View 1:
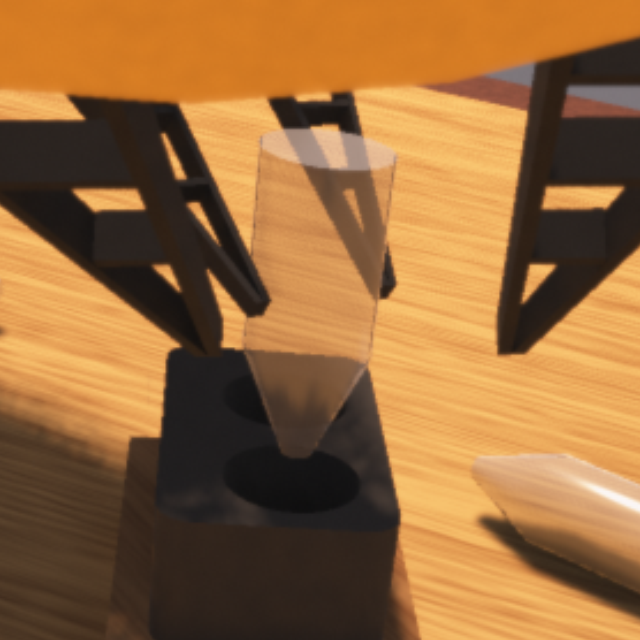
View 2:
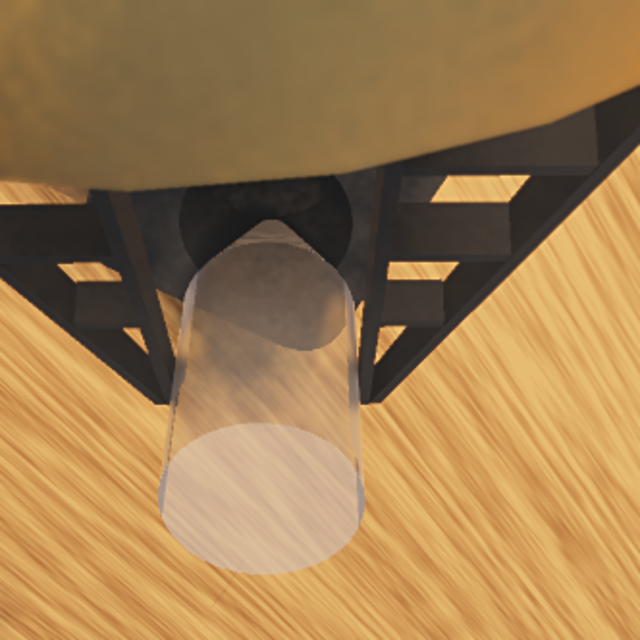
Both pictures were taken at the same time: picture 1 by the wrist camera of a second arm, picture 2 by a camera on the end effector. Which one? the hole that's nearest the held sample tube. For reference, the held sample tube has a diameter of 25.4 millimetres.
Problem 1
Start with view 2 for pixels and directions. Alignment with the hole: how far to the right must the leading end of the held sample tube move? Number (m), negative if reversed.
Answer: -0.0010

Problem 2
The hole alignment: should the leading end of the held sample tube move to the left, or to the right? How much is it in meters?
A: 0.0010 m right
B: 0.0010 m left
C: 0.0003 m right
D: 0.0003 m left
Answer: B

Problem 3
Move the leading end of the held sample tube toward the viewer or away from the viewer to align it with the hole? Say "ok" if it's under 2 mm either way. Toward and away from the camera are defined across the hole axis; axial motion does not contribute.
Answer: ok

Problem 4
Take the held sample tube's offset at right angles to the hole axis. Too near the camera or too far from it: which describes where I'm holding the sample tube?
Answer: Too near the camera.
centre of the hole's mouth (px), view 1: (291, 477)
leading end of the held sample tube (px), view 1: (296, 450)
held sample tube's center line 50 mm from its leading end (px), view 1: (321, 215)
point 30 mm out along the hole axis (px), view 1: (306, 343)
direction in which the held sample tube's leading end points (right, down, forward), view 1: [-0.13, 0.87, 0.48]
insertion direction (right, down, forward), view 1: [-0.13, 0.87, 0.48]
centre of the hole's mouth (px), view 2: (266, 225)
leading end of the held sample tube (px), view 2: (272, 237)
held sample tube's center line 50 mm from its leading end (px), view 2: (264, 436)
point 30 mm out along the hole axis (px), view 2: (261, 330)
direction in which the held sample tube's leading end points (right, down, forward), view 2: [0.00, -0.69, 0.72]
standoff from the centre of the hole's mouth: 0.0055 m
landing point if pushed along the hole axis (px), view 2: (272, 219)
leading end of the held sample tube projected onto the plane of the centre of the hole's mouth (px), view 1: (293, 474)
